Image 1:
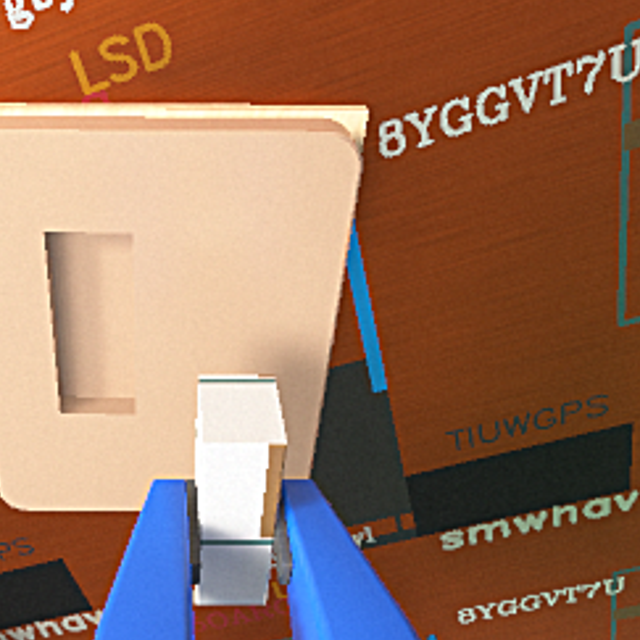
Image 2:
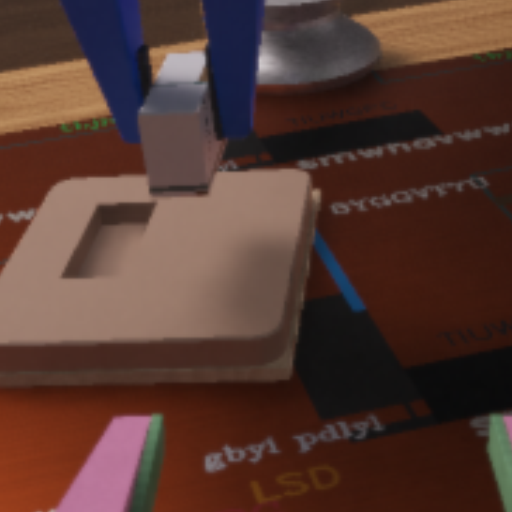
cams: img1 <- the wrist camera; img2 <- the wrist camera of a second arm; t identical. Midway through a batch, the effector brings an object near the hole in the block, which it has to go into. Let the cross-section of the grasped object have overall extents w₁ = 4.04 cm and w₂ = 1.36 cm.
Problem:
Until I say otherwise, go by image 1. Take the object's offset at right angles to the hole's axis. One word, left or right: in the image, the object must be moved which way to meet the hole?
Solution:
left
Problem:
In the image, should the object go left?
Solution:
Yes
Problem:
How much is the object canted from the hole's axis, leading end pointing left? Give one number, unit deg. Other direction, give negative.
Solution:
0
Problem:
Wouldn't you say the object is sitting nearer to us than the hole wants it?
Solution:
No
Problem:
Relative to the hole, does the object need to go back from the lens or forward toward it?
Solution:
Forward toward the lens, 13.3 mm.
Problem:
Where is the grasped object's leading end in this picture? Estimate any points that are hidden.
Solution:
x=229, y=458
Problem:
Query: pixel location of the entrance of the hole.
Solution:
x=93, y=330
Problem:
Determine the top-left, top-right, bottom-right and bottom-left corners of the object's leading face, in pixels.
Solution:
x=200, y=375, x=271, y=375, x=254, y=529, x=194, y=529
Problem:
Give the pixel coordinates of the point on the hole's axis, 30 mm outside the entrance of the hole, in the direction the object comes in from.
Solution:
x=83, y=419
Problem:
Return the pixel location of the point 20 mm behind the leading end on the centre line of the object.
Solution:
x=237, y=532
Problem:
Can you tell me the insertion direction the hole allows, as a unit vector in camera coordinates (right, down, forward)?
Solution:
[0.00, -0.65, 0.76]
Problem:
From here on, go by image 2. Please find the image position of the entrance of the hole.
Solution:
x=111, y=238
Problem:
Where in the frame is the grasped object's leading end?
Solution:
x=193, y=162
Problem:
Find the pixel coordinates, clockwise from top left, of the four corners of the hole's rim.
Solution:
x=97, y=204, x=157, y=201, x=125, y=276, x=59, y=278
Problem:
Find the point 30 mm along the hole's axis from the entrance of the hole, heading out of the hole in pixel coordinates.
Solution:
x=90, y=129
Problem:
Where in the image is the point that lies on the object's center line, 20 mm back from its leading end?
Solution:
x=181, y=81
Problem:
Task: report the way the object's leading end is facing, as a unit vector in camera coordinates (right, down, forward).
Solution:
[0.08, 0.82, 0.57]
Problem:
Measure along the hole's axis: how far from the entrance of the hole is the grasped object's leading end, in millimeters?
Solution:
25.6 mm
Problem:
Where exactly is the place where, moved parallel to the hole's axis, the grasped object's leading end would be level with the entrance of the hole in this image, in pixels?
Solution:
x=206, y=257
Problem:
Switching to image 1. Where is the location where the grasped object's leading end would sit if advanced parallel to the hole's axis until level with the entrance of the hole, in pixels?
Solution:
x=222, y=382
